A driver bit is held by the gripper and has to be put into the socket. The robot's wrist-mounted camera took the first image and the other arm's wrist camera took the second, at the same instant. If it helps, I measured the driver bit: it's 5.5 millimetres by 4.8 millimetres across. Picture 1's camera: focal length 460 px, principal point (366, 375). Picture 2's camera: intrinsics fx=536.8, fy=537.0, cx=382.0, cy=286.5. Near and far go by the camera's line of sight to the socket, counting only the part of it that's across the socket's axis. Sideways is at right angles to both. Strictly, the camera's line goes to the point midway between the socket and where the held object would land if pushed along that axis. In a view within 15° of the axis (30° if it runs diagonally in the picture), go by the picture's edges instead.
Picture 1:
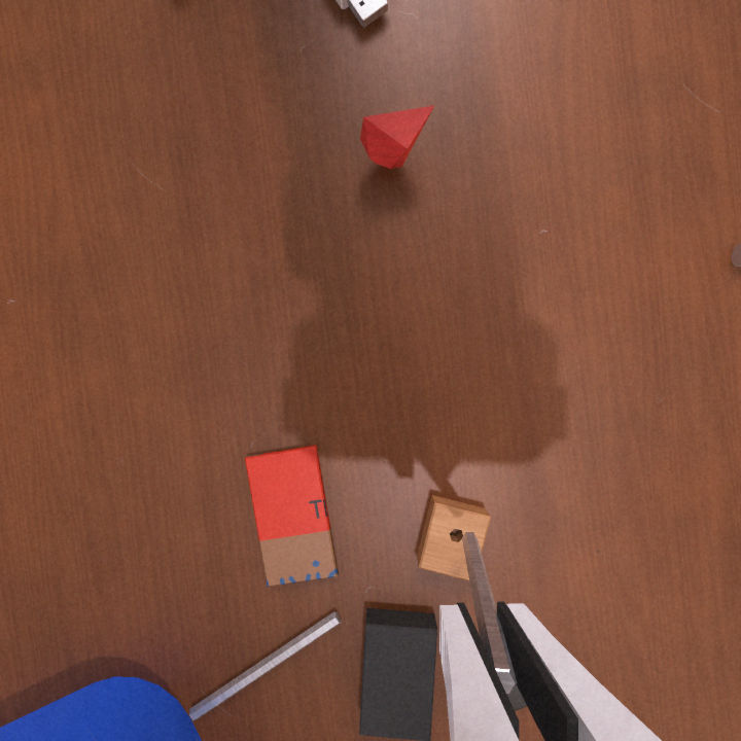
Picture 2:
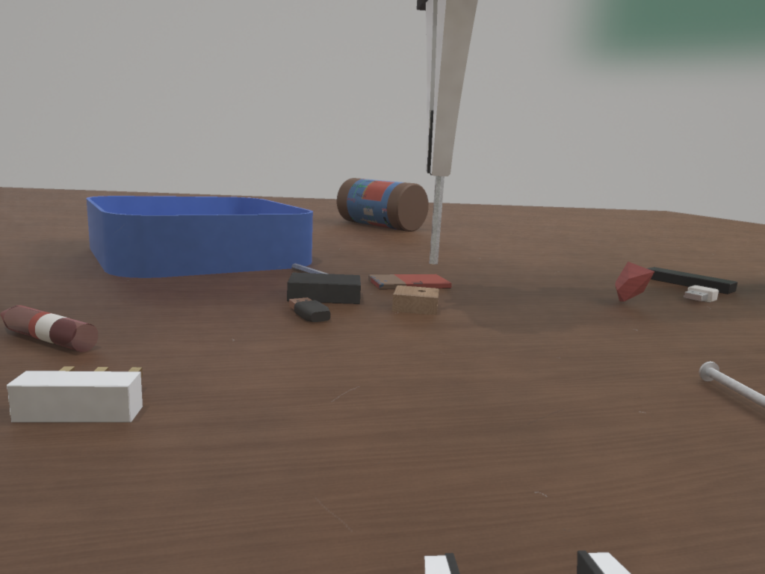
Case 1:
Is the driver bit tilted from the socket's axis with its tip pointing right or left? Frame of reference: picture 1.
Right

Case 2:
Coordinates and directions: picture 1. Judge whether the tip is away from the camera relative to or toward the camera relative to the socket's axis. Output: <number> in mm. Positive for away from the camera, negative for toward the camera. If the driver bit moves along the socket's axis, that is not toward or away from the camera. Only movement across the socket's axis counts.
-4.3

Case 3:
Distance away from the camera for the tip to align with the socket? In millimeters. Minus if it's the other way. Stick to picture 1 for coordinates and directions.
4.3

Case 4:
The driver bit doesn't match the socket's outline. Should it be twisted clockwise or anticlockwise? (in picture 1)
clockwise

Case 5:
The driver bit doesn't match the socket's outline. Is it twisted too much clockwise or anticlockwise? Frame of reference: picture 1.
anticlockwise

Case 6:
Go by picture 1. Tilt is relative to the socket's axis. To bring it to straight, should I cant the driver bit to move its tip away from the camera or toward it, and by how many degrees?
Tip toward the camera, 3°

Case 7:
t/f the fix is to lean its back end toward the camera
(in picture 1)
false

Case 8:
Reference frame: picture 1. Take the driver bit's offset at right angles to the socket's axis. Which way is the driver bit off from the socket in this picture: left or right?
right

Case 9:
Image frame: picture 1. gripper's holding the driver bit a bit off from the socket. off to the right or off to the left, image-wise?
to the right
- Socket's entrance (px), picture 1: (456, 535)
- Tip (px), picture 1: (469, 538)
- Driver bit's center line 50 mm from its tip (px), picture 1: (486, 610)
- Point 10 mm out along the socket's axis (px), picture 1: (460, 545)
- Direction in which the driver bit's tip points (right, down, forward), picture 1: [0.14, -0.01, 0.99]
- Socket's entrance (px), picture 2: (421, 291)
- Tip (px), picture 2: (433, 264)
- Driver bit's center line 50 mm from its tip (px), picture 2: (439, 180)
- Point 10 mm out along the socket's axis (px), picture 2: (422, 275)
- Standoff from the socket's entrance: 17.4 mm
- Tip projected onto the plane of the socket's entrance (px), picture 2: (431, 292)
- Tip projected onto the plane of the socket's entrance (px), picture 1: (461, 521)

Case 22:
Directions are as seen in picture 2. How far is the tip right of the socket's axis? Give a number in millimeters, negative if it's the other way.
5.9

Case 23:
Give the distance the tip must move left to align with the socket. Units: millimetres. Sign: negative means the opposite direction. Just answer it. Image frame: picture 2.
5.9
